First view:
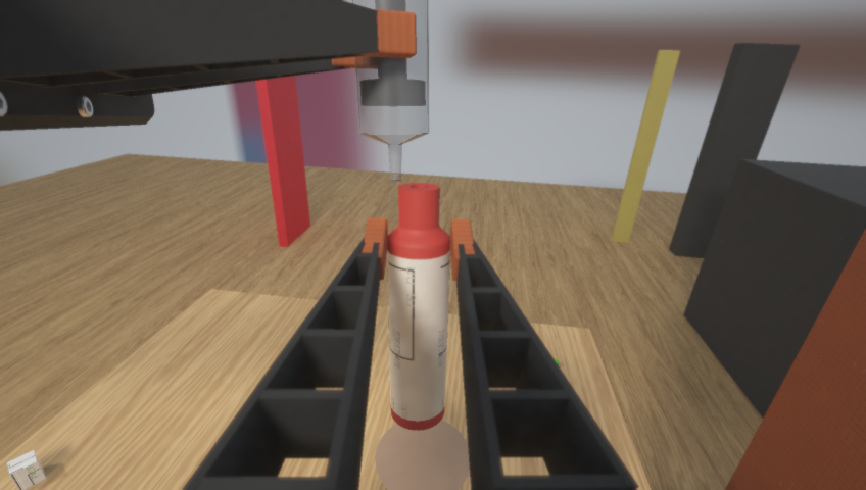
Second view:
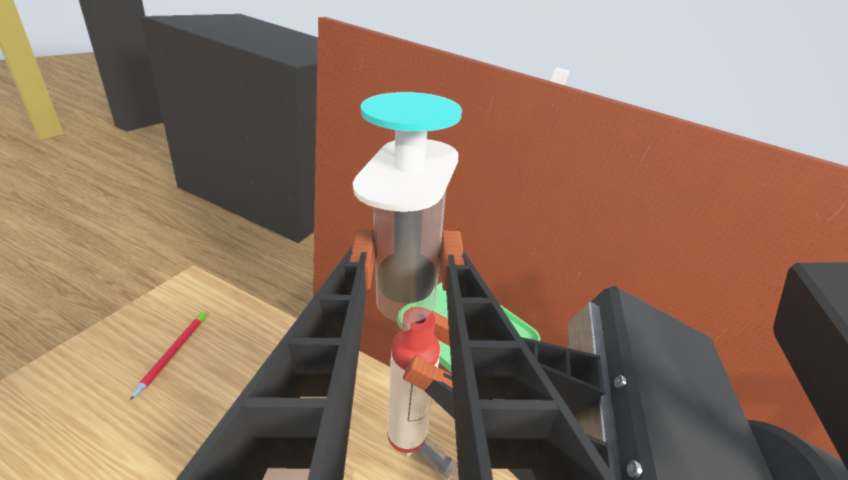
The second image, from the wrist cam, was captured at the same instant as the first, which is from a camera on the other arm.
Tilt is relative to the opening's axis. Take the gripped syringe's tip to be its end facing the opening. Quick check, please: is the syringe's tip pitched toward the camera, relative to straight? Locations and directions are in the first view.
Yes
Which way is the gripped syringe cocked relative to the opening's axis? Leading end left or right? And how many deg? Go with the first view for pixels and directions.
right, 1°
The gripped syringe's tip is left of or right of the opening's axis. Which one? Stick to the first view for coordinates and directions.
left
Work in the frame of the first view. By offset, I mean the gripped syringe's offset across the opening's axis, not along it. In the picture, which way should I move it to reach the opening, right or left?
right
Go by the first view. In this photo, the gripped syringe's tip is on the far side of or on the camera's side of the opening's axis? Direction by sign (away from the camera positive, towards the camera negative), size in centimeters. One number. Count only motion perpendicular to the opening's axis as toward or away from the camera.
0.32
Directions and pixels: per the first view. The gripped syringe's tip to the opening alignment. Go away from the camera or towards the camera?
towards
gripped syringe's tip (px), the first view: (396, 180)
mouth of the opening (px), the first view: (419, 186)
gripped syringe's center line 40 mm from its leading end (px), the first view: (391, 22)
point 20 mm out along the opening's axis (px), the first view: (419, 110)
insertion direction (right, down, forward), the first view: [-0.02, 0.94, 0.33]
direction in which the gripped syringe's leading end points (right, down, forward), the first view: [0.00, 0.95, 0.31]
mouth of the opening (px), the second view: (419, 318)
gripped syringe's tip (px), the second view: (405, 327)
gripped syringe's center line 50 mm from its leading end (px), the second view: (409, 200)
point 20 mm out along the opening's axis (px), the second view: (423, 275)
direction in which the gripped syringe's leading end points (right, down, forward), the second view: [-0.05, 0.81, 0.59]
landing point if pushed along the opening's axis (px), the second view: (405, 329)
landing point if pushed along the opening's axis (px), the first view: (396, 184)
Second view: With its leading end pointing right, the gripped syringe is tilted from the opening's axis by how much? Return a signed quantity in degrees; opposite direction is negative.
2
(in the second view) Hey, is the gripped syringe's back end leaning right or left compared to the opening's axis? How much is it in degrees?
left, 2°
